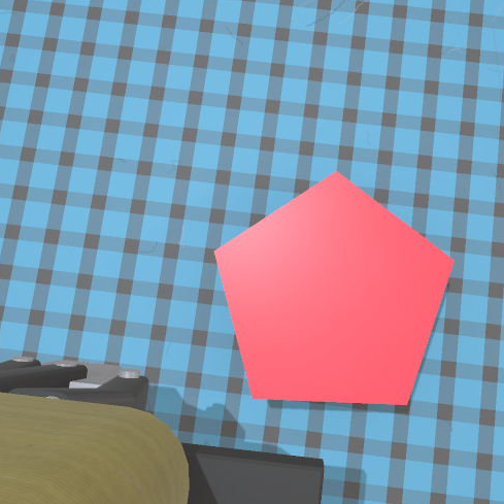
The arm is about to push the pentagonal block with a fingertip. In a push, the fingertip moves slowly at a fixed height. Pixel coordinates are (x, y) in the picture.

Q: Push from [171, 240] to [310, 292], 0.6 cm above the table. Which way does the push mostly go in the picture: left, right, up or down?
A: right

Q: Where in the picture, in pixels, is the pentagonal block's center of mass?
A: [330, 296]

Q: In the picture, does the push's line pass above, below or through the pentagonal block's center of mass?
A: Through it

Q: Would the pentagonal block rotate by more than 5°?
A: No.
